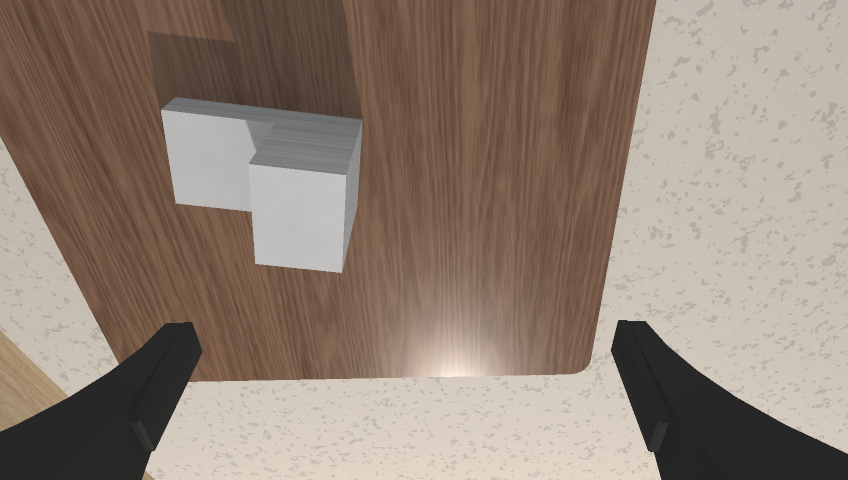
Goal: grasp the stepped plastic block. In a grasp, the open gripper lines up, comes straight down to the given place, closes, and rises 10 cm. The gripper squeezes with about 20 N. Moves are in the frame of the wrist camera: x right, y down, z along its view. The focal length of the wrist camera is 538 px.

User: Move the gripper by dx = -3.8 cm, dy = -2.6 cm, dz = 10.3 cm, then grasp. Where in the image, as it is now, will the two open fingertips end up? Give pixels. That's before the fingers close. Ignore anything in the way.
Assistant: (211, 229) and (432, 227)

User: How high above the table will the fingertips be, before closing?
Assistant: 1.8 cm

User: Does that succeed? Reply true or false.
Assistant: true

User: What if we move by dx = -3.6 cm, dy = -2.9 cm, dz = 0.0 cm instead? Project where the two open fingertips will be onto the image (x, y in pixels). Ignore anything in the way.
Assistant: (37, 208) and (449, 204)

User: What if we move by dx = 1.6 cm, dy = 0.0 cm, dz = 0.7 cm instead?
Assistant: (277, 331) and (671, 329)

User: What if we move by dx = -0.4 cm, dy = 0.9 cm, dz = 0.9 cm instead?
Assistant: (196, 367) and (583, 366)

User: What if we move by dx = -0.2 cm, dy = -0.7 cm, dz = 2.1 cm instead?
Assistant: (223, 296) and (574, 294)

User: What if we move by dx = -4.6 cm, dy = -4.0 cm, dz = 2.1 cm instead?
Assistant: (56, 171) and (406, 167)

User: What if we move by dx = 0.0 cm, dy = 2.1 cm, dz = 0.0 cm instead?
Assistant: (198, 430) and (613, 430)

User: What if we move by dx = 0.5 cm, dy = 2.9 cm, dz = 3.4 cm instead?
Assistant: (266, 416) and (590, 416)
